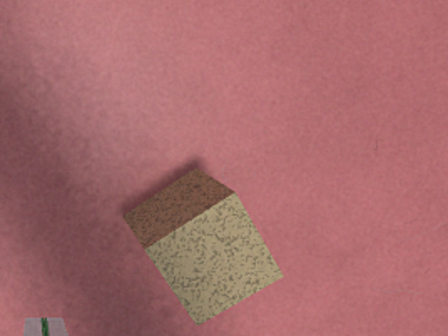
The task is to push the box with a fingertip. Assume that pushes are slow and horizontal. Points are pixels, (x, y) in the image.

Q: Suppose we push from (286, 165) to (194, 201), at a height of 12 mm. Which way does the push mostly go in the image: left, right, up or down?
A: left

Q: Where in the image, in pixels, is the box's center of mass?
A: (196, 244)

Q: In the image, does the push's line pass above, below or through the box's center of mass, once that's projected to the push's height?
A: Above it

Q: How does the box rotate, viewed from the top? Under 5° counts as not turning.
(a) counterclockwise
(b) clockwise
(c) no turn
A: a
